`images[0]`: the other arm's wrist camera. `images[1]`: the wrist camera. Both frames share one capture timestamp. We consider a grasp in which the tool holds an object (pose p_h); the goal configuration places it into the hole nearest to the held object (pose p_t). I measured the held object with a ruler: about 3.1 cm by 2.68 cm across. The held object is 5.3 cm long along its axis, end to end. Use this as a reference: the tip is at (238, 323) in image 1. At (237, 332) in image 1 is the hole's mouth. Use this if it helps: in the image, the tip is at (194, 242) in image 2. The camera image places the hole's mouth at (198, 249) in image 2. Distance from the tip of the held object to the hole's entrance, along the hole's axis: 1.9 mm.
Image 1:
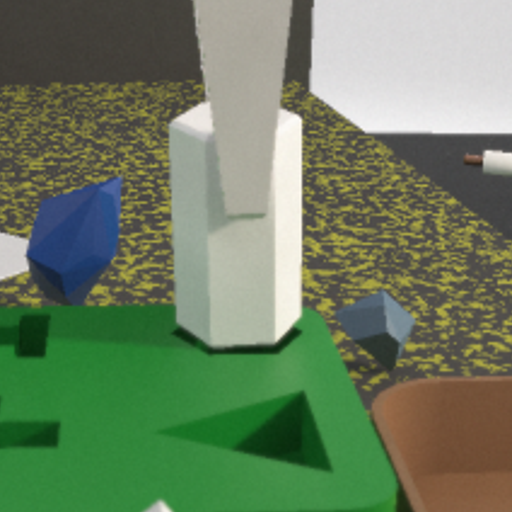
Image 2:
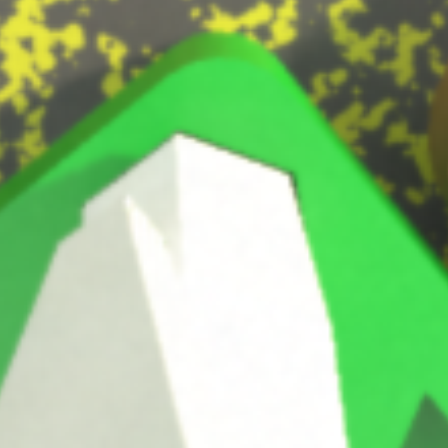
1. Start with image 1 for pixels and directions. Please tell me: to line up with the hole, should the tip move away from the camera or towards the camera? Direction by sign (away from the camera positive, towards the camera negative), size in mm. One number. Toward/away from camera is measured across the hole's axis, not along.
-1
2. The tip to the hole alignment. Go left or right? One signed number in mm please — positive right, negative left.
0
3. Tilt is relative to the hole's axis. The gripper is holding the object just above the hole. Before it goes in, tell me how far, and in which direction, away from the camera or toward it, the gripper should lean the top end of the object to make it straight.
7 degrees, away from the camera
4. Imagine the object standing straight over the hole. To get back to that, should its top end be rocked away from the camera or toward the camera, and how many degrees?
Away from the camera, 7 degrees.
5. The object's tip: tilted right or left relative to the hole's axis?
right
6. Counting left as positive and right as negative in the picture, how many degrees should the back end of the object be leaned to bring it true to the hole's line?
-2°
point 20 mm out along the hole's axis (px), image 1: (239, 255)
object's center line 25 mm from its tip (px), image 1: (237, 230)
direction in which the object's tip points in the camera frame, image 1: [0.01, 0.87, 0.49]
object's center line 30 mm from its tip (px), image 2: (201, 330)
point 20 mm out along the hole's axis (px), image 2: (197, 286)
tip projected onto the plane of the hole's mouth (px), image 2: (194, 239)
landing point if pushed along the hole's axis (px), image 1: (238, 330)
